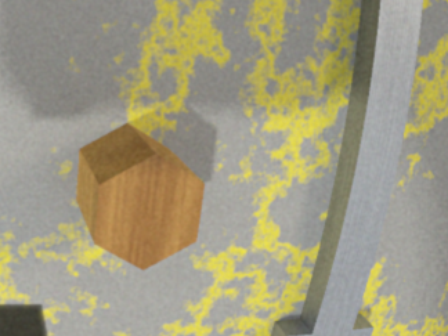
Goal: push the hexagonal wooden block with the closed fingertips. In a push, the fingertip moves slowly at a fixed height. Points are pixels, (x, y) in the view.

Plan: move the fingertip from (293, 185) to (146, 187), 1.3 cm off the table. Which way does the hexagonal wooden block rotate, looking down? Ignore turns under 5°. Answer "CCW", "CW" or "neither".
neither
